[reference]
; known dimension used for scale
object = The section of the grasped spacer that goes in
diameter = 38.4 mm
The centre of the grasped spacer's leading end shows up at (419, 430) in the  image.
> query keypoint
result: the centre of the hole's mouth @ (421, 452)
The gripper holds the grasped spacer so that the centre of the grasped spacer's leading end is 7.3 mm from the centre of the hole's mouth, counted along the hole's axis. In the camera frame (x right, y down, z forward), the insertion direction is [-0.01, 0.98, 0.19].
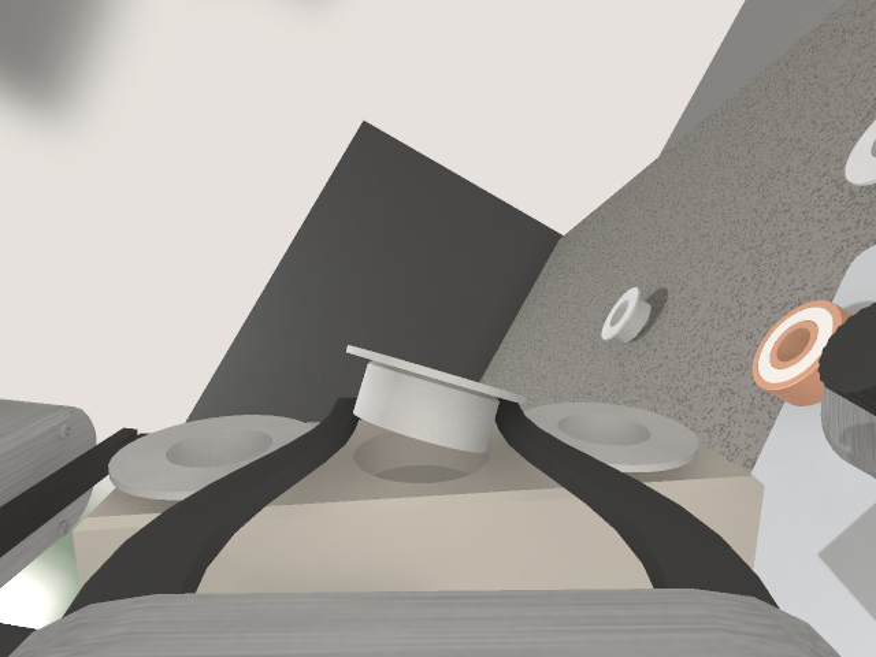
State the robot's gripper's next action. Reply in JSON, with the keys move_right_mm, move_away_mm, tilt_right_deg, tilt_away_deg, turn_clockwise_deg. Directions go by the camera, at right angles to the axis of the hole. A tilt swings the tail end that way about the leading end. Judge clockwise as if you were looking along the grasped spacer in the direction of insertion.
{"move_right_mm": 0.6, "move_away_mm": 2.1, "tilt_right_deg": -17, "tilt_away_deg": -14, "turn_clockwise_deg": 0}
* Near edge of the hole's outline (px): (421, 483)
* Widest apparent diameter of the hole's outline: 135 px
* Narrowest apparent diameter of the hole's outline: 55 px
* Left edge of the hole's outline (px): (354, 453)
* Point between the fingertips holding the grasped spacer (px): (427, 402)
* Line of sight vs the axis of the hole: 66.9°
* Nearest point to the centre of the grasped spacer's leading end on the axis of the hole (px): (421, 428)
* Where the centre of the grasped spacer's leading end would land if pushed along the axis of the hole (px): (419, 455)
